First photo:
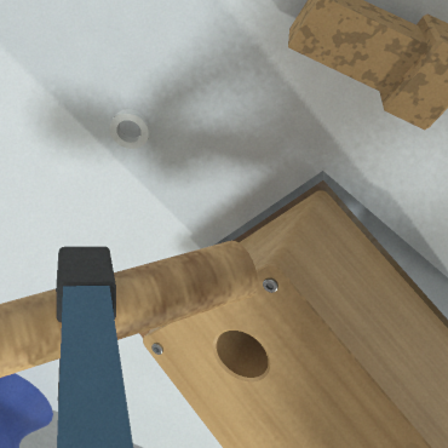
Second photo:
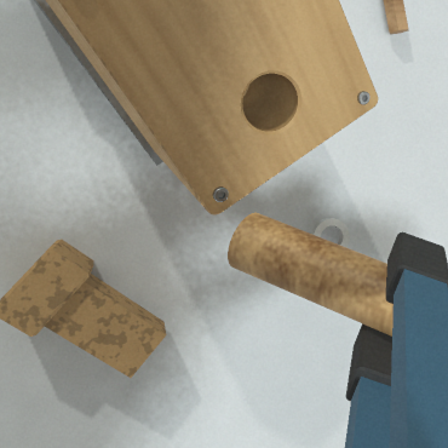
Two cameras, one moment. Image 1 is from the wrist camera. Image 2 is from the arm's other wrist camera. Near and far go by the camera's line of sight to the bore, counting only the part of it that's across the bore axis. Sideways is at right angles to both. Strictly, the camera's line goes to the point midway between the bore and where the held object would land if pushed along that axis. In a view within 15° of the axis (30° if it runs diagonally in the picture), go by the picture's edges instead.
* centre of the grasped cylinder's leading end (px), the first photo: (238, 269)
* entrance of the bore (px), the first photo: (240, 355)
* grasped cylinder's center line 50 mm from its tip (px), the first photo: (68, 319)
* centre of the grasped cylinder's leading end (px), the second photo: (246, 240)
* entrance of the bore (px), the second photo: (272, 103)
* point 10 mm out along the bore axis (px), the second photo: (287, 110)
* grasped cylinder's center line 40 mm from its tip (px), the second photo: (377, 294)
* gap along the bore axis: 11 mm
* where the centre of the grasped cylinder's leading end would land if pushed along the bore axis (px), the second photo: (232, 225)
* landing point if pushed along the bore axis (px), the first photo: (252, 252)

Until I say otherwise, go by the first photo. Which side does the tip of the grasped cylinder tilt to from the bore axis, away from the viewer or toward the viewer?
toward

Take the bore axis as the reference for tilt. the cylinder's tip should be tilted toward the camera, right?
no

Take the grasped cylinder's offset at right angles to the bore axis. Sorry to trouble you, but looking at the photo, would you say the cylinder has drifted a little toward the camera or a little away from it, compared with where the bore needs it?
toward

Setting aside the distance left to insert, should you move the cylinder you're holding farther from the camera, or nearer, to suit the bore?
Farther

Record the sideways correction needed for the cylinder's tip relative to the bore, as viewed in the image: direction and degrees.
Left, 30°
